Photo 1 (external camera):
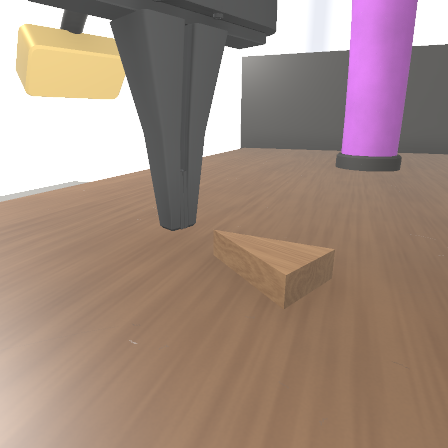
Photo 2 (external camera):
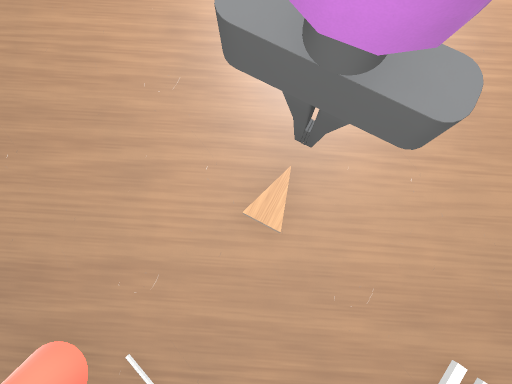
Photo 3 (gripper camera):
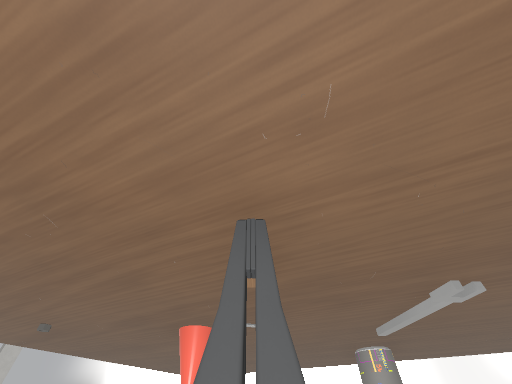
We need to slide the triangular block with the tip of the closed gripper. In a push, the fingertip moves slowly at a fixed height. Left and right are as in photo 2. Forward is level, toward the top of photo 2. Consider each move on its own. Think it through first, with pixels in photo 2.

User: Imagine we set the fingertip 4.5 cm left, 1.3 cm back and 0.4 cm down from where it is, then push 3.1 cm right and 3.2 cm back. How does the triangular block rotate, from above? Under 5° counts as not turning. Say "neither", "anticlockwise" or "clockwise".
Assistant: Center of mass: (271, 204)
Path: (254, 154) to (290, 190)
Looking along the push, its line passes 2.0 cm left of the center of mass.
Pushing on the left turns it clockwise.
Answer: clockwise

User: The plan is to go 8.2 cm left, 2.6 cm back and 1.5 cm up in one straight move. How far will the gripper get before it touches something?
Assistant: Path of the gripper's tip: (305, 138) to (207, 163)
Height above the table: 0.9 cm to 2.4 cm
Nothing is in the way.
Answer: All the way

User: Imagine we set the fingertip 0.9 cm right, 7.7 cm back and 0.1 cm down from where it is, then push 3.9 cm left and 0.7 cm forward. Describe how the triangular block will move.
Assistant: Center of mass: (271, 204)
Path: (318, 228) to (270, 220)
Looking along the push, its line passes 1.4 cm left of the center of mass.
Pushing on the left turns it clockwise.
Answer: It slides, and turns clockwise by about 35° (seen from above).

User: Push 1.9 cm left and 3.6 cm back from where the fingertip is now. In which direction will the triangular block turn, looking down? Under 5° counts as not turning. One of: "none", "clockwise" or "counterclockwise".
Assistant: Center of mass: (271, 204)
Path: (305, 138) to (284, 179)
The line of the push goes through the center of mass.
That leaves almost no lever to turn it.
Answer: none

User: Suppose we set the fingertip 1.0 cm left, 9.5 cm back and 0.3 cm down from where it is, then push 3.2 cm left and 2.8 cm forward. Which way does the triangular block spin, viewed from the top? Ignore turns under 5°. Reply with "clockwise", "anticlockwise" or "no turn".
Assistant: Center of mass: (271, 204)
Path: (296, 250) to (257, 216)
Looking along the push, its line passes 1.5 cm left of the center of mass.
Pushing on the left turns it clockwise.
Answer: clockwise
